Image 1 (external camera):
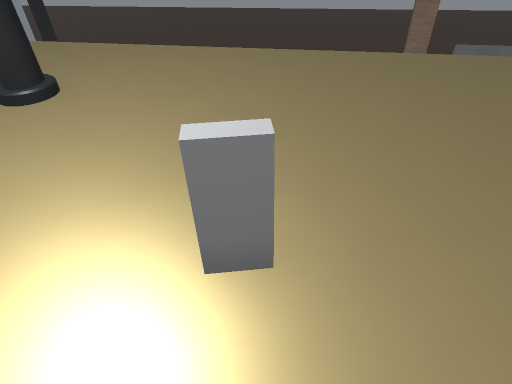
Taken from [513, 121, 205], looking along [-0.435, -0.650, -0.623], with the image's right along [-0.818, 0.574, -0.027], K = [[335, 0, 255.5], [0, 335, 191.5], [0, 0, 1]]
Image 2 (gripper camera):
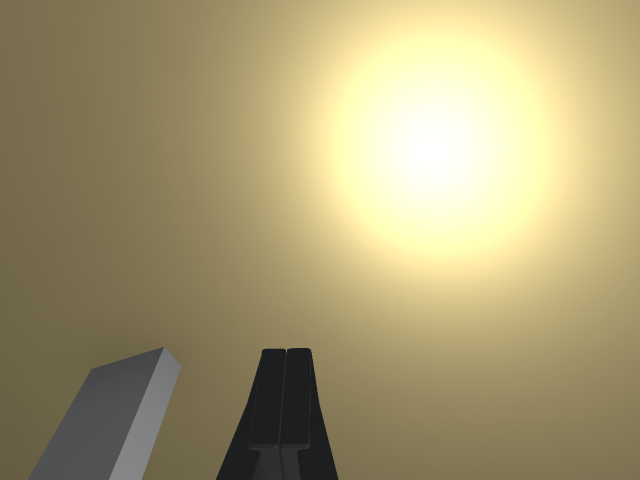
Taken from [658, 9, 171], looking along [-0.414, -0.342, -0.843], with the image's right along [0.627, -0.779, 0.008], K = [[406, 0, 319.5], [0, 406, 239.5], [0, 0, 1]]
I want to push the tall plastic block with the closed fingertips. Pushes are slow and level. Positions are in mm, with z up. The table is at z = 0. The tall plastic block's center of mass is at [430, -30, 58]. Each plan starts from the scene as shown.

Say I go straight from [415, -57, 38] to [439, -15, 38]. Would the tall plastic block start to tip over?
Yes

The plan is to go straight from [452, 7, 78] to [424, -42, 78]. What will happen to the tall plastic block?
It starts to tip over.
